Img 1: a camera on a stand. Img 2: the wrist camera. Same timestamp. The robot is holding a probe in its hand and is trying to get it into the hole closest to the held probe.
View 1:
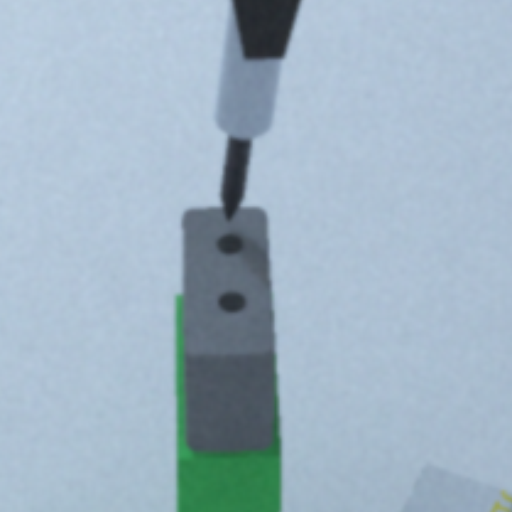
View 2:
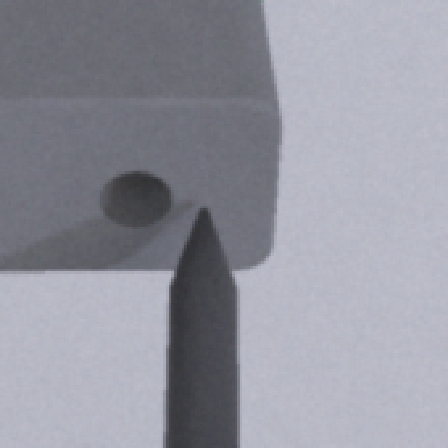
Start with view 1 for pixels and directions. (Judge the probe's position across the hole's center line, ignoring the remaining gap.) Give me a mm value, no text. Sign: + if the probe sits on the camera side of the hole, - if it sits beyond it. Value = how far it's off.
-6

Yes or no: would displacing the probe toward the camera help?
Yes

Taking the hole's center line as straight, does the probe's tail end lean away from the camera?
No

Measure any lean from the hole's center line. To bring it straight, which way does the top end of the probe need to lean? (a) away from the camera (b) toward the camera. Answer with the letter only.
a

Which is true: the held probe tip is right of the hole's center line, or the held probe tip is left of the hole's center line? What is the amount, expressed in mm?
0 mm

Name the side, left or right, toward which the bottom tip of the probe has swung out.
left

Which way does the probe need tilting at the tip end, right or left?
Right

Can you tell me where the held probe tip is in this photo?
[228, 220]

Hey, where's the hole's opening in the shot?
[229, 244]

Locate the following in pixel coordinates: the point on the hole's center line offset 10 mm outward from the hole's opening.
[230, 213]

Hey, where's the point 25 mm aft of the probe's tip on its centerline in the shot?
[238, 148]

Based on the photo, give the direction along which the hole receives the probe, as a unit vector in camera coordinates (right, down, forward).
[-0.01, 0.83, 0.55]

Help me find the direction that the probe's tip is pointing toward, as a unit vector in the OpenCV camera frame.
[-0.11, 0.79, 0.61]

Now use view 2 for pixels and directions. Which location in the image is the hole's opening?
[136, 199]

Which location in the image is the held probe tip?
[204, 210]

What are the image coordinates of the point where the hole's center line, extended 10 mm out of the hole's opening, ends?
[140, 282]

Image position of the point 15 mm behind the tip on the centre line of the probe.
[202, 352]

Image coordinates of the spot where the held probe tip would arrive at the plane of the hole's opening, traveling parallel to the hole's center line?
[202, 198]

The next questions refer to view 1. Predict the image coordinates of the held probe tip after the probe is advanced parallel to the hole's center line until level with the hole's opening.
[228, 225]
